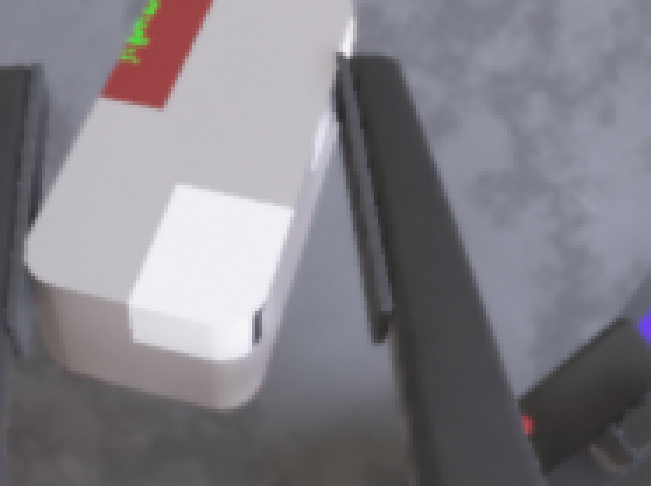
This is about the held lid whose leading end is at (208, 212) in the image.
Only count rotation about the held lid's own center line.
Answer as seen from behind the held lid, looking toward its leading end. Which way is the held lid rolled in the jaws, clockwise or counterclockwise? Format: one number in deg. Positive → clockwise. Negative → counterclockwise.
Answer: 19
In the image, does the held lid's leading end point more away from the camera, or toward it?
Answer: Away
